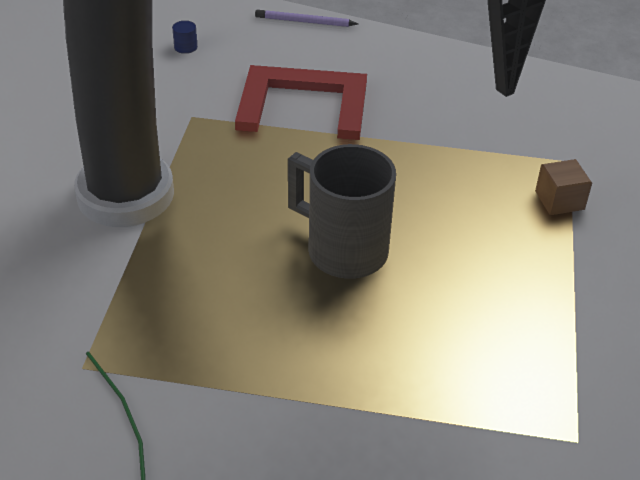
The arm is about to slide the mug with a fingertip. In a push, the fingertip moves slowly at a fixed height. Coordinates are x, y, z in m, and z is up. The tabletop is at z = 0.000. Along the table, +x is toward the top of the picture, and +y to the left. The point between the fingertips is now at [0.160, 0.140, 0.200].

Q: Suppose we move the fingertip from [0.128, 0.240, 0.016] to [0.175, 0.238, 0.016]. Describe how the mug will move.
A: It slides, and turns counterclockwise by about 20° (seen from above).
